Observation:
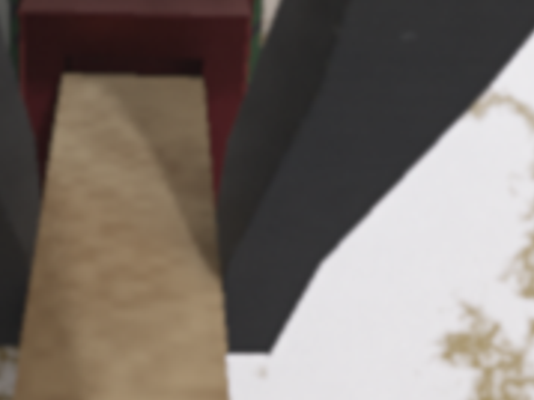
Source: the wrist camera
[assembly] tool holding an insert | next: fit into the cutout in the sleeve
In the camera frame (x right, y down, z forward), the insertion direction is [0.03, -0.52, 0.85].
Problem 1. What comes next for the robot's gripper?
It's lined up and straight, so push it straight in.
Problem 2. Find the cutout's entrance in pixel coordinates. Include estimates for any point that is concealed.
(132, 121)
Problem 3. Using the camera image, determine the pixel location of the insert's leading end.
(131, 140)
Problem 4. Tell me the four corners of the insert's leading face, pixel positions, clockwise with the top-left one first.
(63, 74), (202, 78), (195, 203), (63, 199)
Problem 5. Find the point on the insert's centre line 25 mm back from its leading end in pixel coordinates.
(128, 222)
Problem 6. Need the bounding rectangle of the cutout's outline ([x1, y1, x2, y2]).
[64, 54, 204, 184]
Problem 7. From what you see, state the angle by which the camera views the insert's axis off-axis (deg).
24°
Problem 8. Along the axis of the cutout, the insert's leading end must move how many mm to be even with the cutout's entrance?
7.5 mm
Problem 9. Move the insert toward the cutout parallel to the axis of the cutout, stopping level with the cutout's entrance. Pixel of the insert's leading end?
(131, 119)
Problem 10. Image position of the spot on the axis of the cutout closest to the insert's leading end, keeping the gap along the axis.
(131, 142)
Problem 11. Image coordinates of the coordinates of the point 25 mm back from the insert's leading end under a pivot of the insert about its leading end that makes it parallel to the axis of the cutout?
(128, 222)
